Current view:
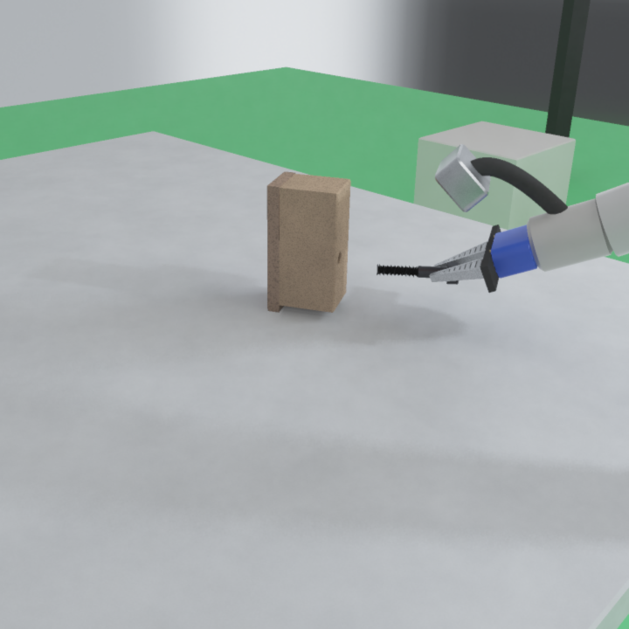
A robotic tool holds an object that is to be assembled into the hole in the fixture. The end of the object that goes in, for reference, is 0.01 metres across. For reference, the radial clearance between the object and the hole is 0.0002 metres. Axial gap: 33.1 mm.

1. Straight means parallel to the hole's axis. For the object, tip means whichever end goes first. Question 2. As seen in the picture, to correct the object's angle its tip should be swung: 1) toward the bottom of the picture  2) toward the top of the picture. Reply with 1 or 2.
2
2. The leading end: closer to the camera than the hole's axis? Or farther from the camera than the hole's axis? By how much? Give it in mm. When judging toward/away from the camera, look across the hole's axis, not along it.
Can't tell exactly from this view: somewhere between 10.0 mm closer and 6.0 mm farther. A closer look or another angle would help.
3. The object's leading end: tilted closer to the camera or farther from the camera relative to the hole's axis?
closer
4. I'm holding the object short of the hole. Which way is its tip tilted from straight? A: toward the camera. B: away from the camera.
A
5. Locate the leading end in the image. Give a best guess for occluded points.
(376, 269)
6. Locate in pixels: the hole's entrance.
(339, 258)
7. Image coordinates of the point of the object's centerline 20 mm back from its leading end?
(401, 270)
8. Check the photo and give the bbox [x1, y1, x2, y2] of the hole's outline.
[338, 252, 341, 265]
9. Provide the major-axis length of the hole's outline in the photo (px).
13
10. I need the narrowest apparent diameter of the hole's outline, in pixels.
3
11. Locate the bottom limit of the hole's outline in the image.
(338, 265)
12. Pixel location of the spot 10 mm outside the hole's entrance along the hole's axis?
(351, 260)
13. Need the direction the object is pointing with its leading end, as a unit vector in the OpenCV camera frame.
[-1.00, -0.05, 0.08]
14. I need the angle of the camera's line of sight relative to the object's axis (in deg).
89
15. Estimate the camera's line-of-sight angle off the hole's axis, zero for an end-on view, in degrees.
77
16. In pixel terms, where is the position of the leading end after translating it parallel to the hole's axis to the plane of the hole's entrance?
(337, 264)
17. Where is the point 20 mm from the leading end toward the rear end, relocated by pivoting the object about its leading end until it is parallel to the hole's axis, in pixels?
(401, 272)
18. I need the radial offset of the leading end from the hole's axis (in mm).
7.0
